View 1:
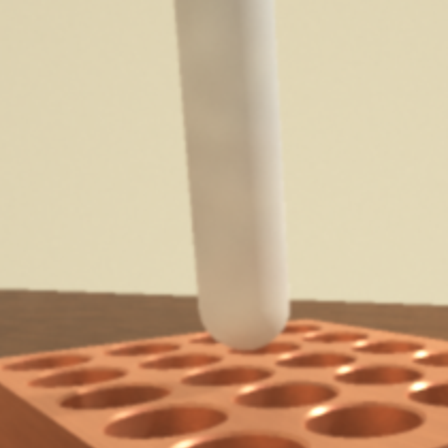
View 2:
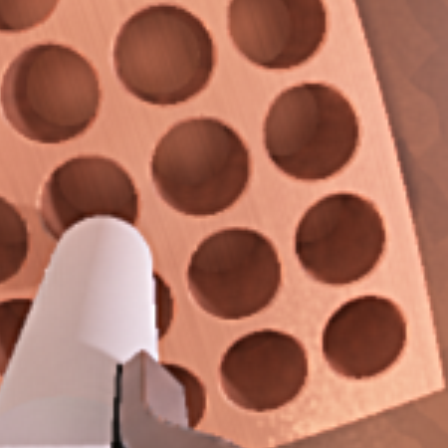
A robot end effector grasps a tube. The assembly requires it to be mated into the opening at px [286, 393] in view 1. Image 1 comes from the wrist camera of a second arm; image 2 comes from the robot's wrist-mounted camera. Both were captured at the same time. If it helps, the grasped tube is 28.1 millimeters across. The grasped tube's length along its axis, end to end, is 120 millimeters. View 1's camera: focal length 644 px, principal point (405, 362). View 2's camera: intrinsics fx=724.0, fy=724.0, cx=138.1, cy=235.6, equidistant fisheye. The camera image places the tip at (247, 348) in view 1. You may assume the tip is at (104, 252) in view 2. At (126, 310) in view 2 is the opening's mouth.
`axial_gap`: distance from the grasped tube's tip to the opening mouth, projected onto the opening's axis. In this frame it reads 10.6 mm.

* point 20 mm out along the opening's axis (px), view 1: (282, 327)
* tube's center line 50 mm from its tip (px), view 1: (237, 188)
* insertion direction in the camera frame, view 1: [0.02, 0.98, 0.20]
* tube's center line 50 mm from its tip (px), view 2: (94, 312)
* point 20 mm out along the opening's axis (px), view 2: (125, 334)
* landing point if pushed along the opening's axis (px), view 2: (105, 243)
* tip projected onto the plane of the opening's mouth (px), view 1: (249, 380)
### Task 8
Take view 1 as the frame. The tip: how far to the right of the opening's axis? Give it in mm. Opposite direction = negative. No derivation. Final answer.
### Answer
-11
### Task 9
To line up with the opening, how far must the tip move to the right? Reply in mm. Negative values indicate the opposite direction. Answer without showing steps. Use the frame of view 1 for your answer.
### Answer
11
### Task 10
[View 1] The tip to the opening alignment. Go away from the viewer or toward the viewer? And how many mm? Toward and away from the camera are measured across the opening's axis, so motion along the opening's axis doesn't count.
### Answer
toward, 21 mm
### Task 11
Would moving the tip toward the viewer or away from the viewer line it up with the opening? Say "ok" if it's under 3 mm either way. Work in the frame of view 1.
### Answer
toward
